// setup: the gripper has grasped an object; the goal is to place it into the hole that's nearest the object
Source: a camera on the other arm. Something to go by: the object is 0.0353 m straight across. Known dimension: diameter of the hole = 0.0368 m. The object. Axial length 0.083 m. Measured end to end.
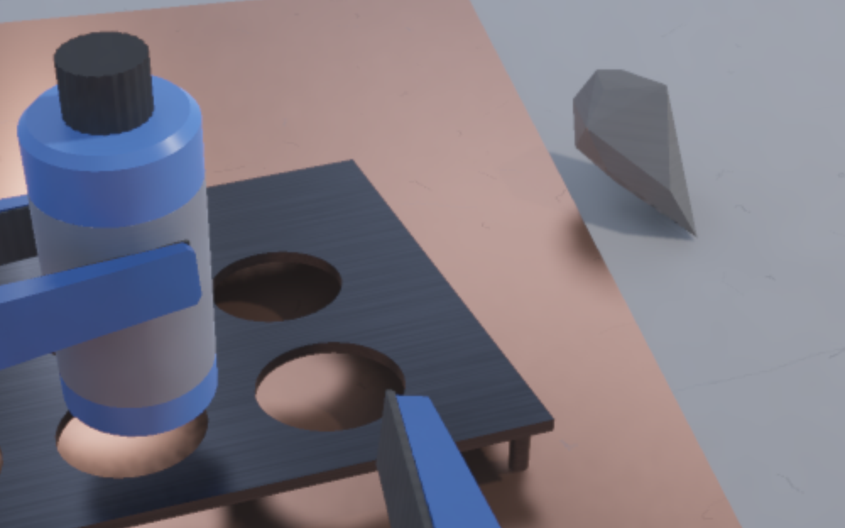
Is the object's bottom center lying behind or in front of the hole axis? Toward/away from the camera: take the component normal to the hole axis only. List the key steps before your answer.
Bottom at (140, 389), hole at (131, 427)
Gap along the axis ≈ 13.7 mm
Pushed straight in, it lands at (148, 435)
Its miss has a component of 10.8 px toward the viewer
Scale that way ≈ 2.57 px/mm
Offset = 10.8 / 2.57 = 4.2 mm
=> in front

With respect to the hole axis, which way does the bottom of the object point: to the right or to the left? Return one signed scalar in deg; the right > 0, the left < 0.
-2

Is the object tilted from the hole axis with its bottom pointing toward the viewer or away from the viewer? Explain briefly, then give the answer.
If it were straight, the object would be seen about 54° from end-on
It's seen about 48° from end-on
Its tail end leans 54 - 48 = 6° toward the viewer, so its bottom points away from the viewer
=> away

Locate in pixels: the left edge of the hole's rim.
(55, 440)

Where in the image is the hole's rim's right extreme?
(207, 415)

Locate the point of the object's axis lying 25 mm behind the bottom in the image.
(130, 303)

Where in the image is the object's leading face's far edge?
(133, 345)

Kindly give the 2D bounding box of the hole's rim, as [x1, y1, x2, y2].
[55, 382, 208, 477]

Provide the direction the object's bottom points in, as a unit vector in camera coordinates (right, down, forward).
[0.04, 0.73, 0.68]

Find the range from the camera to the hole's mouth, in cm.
29.4 cm

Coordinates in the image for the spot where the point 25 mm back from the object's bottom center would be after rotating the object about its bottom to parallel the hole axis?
(126, 296)

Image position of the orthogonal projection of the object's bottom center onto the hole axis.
(124, 381)

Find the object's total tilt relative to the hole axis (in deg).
7
